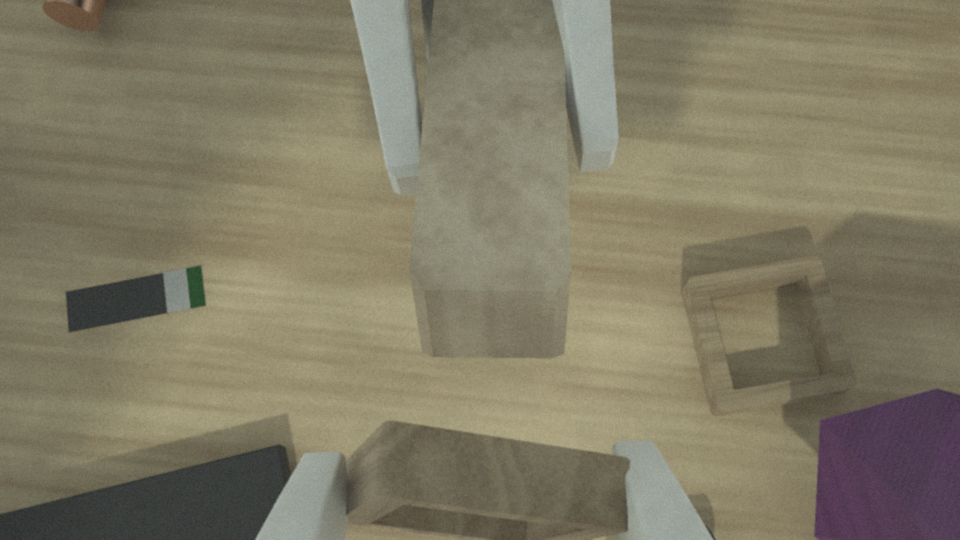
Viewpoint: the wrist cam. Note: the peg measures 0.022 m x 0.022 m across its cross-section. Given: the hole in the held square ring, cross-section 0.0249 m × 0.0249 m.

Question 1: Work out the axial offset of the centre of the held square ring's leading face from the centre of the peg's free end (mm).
15 mm

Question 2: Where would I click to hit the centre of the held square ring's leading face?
(477,459)

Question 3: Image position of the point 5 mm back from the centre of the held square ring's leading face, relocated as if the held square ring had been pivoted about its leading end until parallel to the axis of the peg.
(476,492)

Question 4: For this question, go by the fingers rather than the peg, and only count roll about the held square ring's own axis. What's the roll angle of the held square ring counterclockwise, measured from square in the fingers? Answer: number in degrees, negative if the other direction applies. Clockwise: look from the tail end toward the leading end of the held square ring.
-17

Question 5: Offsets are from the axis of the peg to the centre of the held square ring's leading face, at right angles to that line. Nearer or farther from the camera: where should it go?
nearer

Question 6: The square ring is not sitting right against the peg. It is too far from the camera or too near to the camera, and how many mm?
Too far from the camera, by 13 mm.

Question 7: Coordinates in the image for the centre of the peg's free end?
(491,325)

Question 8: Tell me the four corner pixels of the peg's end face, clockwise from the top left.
(423,289), (555,290), (551,358), (433,357)

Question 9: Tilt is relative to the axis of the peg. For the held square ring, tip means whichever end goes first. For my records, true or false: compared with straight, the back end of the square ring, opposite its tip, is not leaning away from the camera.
False

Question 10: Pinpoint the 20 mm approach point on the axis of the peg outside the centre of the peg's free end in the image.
(487,454)

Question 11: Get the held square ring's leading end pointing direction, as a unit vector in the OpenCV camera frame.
[0.09, -0.92, 0.37]

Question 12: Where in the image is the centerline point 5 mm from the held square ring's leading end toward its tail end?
(473,494)

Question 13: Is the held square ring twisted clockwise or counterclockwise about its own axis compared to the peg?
clockwise

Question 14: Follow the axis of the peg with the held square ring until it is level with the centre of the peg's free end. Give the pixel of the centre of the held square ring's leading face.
(480,369)

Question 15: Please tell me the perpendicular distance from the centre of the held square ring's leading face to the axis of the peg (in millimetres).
13 mm
